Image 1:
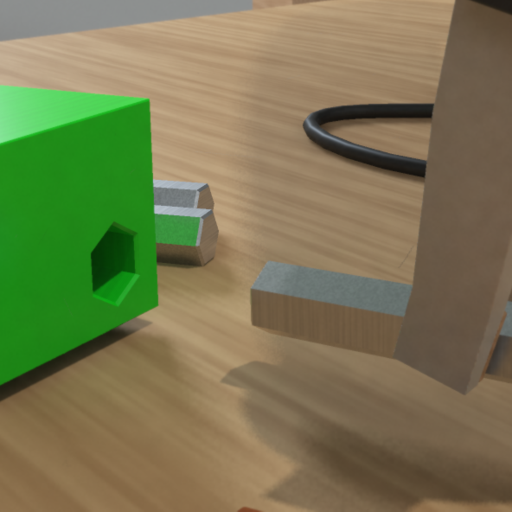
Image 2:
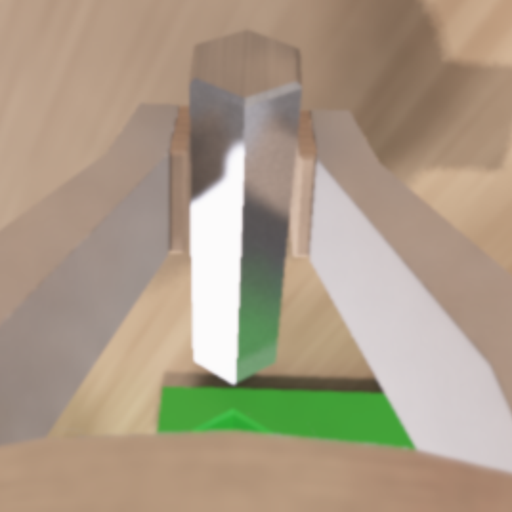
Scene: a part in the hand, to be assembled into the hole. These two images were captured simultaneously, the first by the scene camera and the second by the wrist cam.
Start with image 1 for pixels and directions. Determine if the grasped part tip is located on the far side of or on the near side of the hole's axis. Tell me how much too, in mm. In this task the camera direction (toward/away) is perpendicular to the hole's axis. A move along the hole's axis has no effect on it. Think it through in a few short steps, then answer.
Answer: Image 1: tip at (266, 296), hole at (115, 264)
Image 2: tip at (236, 342), hole at (231, 456)
Let g be the gap along the axis, d the offset away from image 1's camera, and s the offset downward in image 1
s ≈ 0.9 mm
In image 1 it looks 34.6 mm out along the axis: 0.81 g + 0.59 d = 34.6
In image 2 it looks 0.0 mm across the axis (right is positive): -0.93 d + 0.38 s = 0.0
Solving: g = 42.4 mm, d = 0.4 mm
Answer: Far side, 0.4 mm
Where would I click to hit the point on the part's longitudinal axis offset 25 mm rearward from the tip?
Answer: (367, 315)
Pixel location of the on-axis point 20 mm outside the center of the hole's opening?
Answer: (183, 277)
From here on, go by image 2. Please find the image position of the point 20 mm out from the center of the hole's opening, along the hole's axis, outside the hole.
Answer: (233, 409)
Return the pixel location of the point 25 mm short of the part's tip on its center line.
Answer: (239, 258)
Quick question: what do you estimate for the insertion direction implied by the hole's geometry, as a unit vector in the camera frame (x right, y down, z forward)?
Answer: [-0.04, 0.80, 0.60]
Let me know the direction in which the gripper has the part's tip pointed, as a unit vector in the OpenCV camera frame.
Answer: [-0.04, 0.79, 0.61]
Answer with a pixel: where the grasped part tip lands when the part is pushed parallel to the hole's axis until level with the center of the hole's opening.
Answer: (231, 451)
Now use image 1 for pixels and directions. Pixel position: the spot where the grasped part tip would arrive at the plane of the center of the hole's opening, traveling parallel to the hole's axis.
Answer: (116, 268)
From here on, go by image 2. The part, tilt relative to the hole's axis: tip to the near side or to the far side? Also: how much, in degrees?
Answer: 0 degrees
